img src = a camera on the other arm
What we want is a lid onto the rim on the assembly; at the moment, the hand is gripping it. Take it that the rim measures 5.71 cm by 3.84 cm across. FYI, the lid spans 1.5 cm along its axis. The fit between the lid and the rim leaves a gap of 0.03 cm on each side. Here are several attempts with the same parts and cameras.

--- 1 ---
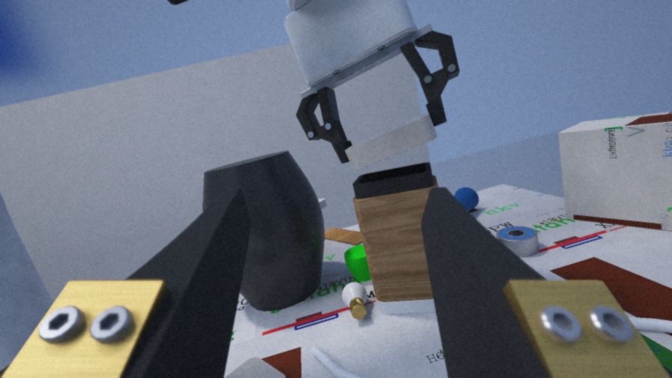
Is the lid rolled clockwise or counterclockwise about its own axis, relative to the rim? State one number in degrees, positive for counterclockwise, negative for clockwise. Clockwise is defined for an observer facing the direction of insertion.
-1
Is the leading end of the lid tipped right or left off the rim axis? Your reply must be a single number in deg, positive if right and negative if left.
11
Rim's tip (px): (391, 173)
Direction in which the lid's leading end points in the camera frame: [0.41, 0.90, 0.16]
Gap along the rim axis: 17 mm

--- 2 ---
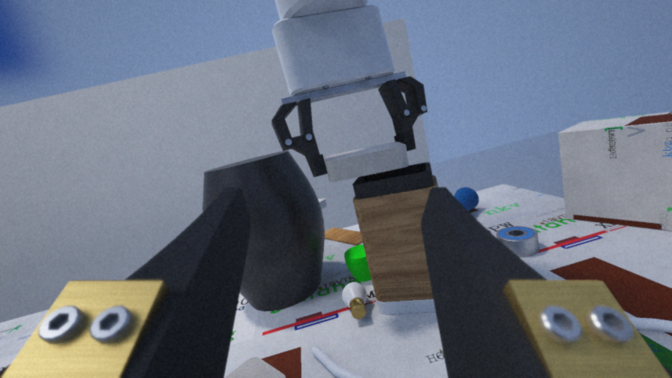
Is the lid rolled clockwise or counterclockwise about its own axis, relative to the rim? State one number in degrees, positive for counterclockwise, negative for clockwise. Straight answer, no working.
15
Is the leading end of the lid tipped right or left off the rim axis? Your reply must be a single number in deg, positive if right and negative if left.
-2
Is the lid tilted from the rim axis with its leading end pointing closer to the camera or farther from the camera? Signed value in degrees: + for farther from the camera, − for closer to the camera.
0
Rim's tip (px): (391, 173)
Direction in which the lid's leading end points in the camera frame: [0.20, 0.96, 0.21]
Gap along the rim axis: 6 mm

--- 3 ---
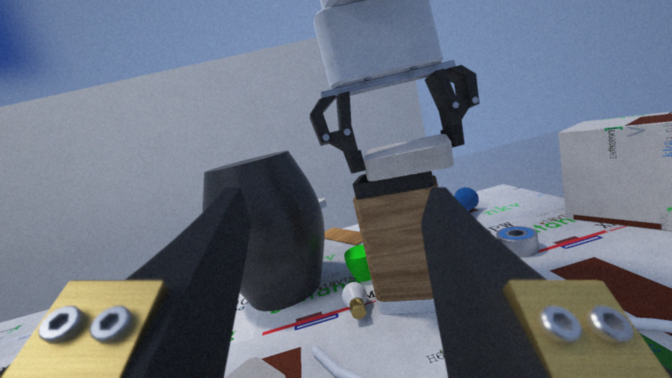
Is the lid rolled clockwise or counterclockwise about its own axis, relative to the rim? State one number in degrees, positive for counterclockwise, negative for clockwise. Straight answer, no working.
1
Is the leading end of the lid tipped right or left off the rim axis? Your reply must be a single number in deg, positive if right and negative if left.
0
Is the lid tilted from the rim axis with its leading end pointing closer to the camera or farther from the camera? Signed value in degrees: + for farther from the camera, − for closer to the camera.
5
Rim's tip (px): (391, 173)
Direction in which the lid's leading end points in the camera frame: [0.25, 0.93, 0.28]
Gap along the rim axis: 3 mm

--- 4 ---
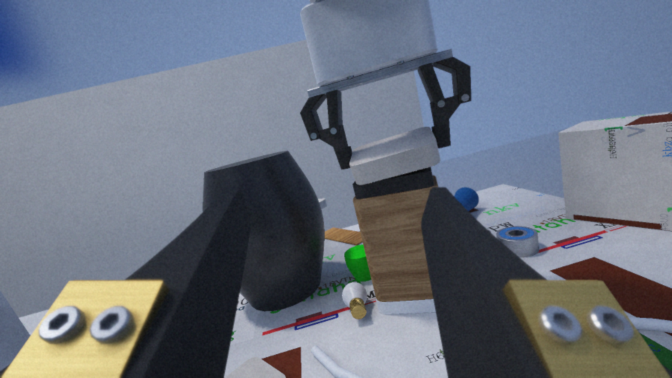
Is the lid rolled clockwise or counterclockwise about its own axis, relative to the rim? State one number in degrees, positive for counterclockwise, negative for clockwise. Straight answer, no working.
3
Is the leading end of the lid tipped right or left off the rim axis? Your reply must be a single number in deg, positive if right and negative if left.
5
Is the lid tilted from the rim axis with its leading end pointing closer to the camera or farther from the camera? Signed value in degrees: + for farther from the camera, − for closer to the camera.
12
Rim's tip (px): (391, 173)
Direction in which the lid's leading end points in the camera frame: [0.34, 0.86, 0.38]
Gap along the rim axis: 7 mm

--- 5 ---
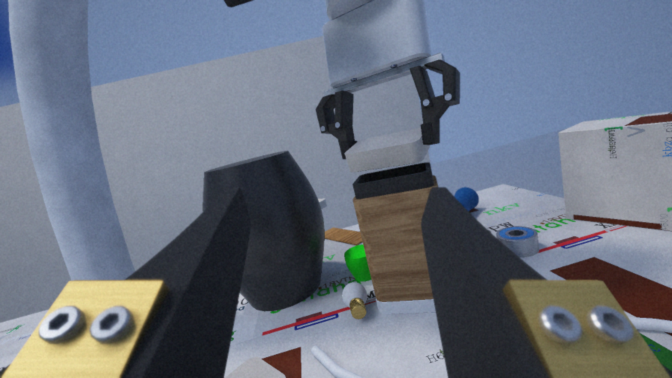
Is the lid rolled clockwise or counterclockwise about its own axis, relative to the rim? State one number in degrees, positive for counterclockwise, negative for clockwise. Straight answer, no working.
-12
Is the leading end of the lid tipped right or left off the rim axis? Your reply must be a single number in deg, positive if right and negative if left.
2
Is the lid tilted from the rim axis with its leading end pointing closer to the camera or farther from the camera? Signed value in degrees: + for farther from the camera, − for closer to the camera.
8
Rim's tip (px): (391, 173)
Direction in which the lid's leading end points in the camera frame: [0.29, 0.90, 0.33]
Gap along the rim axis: 9 mm
